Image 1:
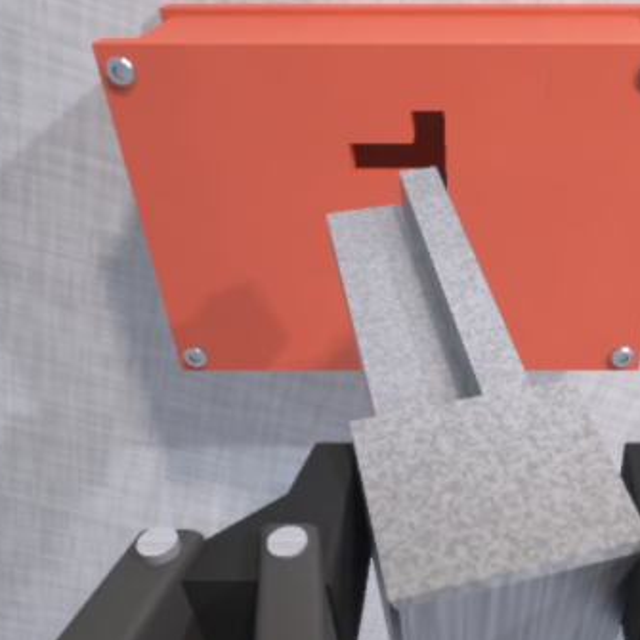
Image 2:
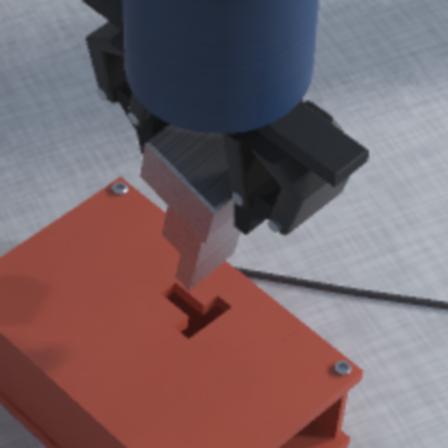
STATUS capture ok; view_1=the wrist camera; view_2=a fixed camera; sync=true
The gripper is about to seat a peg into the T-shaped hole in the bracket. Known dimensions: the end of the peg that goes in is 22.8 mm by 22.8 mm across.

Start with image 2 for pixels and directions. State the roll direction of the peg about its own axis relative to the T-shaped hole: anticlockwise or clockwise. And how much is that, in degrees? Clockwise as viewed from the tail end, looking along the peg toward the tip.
0°
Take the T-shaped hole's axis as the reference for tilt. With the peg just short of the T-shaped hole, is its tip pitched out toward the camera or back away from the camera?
Back away from the camera
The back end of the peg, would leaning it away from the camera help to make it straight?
Yes
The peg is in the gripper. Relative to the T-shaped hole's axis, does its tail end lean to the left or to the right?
right
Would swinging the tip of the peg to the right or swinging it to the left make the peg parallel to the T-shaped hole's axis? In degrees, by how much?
4° right
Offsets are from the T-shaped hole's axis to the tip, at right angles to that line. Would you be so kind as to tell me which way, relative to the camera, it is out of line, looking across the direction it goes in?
Toward the camera
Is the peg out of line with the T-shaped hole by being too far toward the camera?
Yes
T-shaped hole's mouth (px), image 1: (398, 160)
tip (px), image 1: (382, 219)
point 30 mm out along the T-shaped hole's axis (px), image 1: (384, 208)
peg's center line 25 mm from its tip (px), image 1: (407, 295)
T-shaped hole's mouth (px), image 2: (189, 305)
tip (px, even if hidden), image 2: (190, 251)
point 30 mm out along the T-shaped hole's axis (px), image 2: (192, 254)
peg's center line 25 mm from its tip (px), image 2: (196, 226)
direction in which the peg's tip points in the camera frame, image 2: [-0.03, 0.38, 0.92]
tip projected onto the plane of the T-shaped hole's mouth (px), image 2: (186, 306)
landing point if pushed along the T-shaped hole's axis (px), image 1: (397, 164)
